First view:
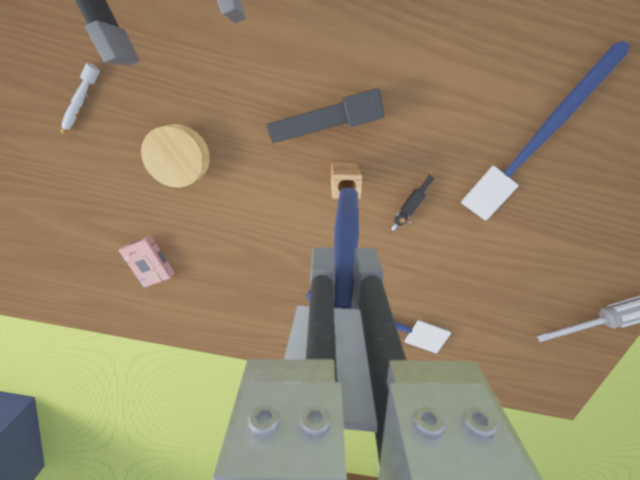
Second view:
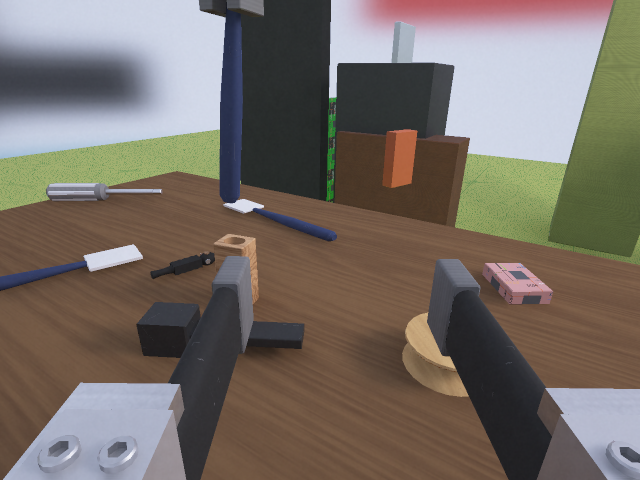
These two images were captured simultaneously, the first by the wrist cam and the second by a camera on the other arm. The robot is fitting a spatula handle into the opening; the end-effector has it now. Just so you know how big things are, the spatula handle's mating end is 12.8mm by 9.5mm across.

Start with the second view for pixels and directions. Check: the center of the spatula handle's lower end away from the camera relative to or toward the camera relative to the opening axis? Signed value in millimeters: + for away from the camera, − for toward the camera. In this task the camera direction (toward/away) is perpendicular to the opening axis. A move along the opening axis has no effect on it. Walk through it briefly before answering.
The second view: leading end at (229, 201), opening at (234, 240)
The first view: leading end at (348, 192), opening at (347, 187)
Let g be the gap along the axis, d the offset away from the second view's camera, and s the offset to the right in the second view
s ≈ -1.2 mm
In the second view it looks 24.5 mm out along the axis: 0.92 g + 0.4 d = 24.5
In the first view it looks 4.1 mm out along the axis: 0.27 g + 0.92 d + 0.28 s = 4.1
Solving: g = 28.1 mm, d = -3.4 mm
Final answer: -3.4
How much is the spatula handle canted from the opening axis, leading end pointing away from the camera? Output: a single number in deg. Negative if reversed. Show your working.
If it were straight, the spatula handle would be seen about 73° from end-on
It's seen about 73° from end-on
Its rear end leans 73 - 73 = 0°
Final answer: 0
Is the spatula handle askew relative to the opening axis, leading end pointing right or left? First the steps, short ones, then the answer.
Leading end at (229, 201)
50 mm back along its center line: (231, 117)
If it were straight, that would be at (222, 117)
The difference has a component of 9.1 px right
At about 1.8 px/mm, that's 9.1 / 1.8 = 5.1 mm
Its rear end leans asin(5.1 / 50) = 6° that way, so its leading end points left
Final answer: left
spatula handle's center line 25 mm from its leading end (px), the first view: (348, 206)
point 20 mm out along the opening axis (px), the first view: (348, 194)
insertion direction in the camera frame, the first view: [0.00, -0.39, 0.92]
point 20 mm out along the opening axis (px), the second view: (232, 212)
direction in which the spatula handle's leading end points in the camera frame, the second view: [-0.11, 0.92, 0.38]
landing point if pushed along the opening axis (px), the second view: (232, 242)
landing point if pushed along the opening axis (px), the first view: (346, 182)
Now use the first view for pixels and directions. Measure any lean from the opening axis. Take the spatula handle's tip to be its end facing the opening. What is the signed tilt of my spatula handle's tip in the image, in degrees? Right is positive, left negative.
6°
